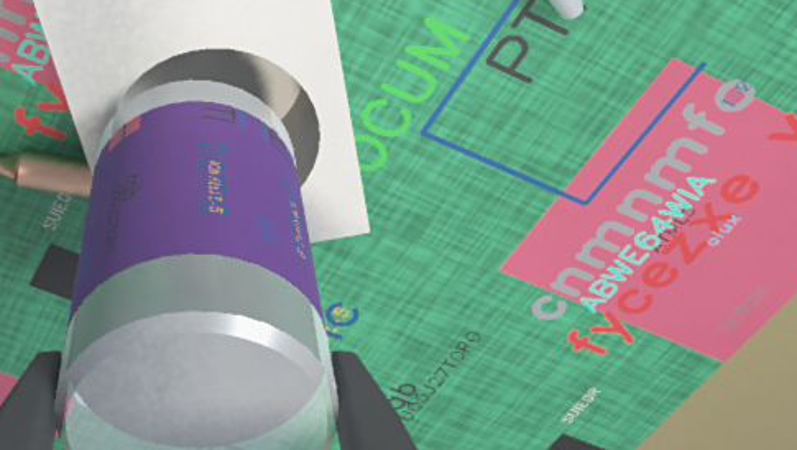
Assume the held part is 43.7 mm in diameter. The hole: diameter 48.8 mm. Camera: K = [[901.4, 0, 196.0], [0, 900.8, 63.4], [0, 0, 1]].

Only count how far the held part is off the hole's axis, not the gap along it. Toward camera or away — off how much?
1.0 mm toward the camera.

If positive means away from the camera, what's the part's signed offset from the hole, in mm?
-1.0 mm

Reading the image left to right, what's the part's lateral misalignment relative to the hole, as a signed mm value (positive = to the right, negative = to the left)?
-4.7 mm

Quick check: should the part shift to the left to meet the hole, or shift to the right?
It should shift to the right.
